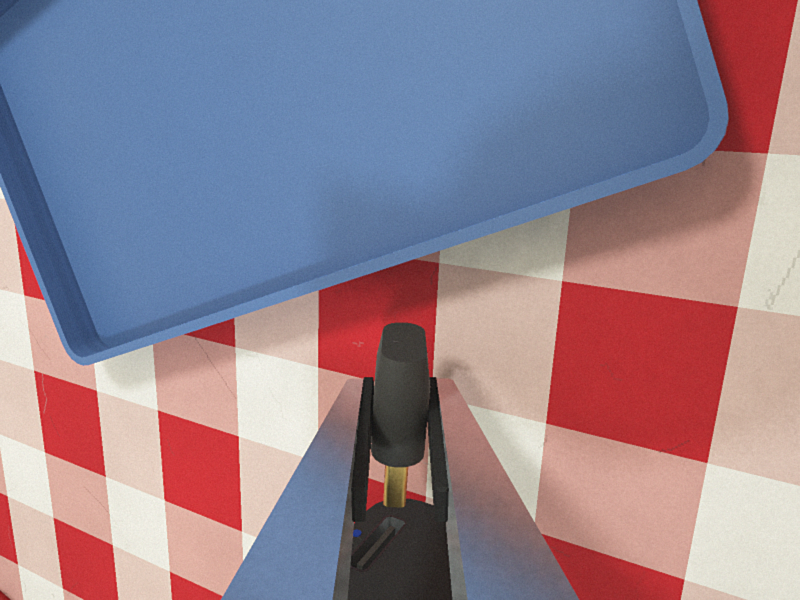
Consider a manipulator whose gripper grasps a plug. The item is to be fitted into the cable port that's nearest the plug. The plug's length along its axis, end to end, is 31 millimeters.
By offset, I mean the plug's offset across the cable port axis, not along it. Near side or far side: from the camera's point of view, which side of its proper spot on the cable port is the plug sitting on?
Near side
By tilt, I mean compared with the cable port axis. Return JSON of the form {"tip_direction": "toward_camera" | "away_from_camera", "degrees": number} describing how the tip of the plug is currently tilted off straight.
{"tip_direction": "away_from_camera", "degrees": 4.4}
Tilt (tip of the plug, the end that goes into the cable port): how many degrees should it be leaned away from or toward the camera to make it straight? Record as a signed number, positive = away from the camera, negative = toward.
-4.4°
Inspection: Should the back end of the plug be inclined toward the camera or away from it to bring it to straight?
The back end should be inclined 4.4° away from the camera.
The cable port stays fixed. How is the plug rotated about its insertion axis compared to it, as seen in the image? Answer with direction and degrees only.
counterclockwise 27.1 degrees
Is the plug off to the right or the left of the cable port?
It's off to the right.
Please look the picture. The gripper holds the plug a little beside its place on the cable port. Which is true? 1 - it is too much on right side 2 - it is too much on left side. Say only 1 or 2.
1
